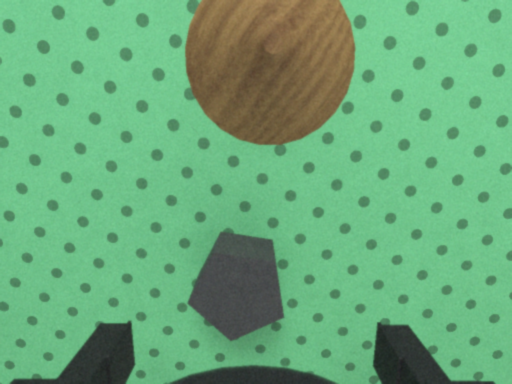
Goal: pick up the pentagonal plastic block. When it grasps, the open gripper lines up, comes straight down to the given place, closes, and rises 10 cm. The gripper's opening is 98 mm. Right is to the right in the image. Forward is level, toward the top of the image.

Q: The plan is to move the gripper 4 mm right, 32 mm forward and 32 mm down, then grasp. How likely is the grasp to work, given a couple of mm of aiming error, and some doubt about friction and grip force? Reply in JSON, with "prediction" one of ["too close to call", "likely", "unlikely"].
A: {"prediction": "too close to call"}

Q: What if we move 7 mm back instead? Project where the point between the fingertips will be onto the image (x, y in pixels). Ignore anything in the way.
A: [254, 359]

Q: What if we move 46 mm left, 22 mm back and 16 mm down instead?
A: [158, 360]

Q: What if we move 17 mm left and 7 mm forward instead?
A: [212, 329]

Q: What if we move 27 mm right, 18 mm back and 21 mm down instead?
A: [310, 345]

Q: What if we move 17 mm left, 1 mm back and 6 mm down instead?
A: [213, 334]
